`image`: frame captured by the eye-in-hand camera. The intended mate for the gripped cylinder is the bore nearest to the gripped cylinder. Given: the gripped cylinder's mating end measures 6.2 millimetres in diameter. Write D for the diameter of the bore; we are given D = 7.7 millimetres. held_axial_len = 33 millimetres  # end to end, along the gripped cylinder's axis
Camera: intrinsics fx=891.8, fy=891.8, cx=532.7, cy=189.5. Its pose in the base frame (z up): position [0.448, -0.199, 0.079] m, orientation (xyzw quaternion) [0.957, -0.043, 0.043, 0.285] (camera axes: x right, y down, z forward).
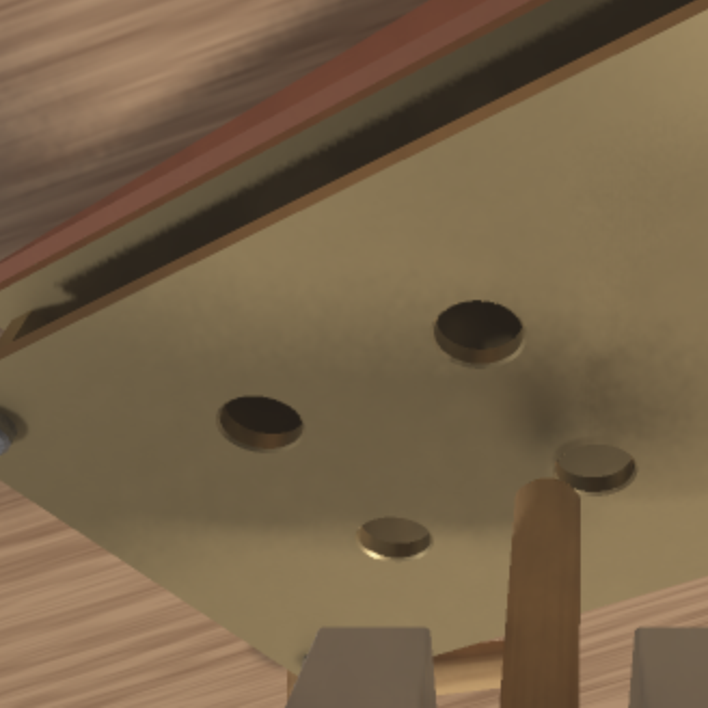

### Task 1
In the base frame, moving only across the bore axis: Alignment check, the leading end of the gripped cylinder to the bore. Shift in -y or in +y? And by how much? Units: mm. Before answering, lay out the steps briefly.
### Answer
Move right ≈ 4.6 mm, along [0.99, -0.01, 0.11]
Move away from the camera ≈ 1.2 mm, along [0.00, -1.00, -0.06]
y: 4.6 × -0.01 + 1.2 × -1.0 = -1.2 mm
So: -y, 1.2 mm
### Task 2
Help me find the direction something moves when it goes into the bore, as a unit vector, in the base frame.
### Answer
[0.11, 0.05, -0.99]
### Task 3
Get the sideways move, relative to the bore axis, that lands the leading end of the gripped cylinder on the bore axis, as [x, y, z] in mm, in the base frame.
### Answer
[4.6, -1.2, 0.4]
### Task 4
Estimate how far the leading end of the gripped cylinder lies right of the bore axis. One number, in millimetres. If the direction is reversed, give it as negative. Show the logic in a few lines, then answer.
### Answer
Leading end at (548, 491), bore at (595, 471)
Gap along the axis ≈ 3.0 mm
Pushed straight in, it lands at (547, 464)
Its miss has a component of 47.1 px left
Scale that way ≈ 10.28 px/mm
Offset = 47.1 / 10.28 = 4.6 mm
So: -4.6
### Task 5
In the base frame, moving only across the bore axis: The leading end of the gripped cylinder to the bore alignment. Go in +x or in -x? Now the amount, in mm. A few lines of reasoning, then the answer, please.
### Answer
Move right ≈ 4.6 mm, along [0.99, -0.01, 0.11]
Move away from the camera ≈ 1.2 mm, along [0.00, -1.00, -0.06]
x: 4.6 × 0.99 + 1.2 × 0.0 = 4.6 mm
So: +x, 4.6 mm
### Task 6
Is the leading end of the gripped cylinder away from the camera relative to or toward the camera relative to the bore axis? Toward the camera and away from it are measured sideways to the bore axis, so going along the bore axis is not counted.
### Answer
toward
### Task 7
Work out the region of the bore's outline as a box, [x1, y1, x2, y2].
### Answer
[556, 446, 634, 494]
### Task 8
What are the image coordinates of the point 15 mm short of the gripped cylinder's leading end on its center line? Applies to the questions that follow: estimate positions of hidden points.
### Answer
(541, 651)
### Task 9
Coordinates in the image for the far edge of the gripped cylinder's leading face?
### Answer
(549, 504)
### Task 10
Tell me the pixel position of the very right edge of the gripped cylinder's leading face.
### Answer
(570, 491)
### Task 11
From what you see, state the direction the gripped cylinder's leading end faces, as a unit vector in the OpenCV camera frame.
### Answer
[0.05, -0.59, 0.81]
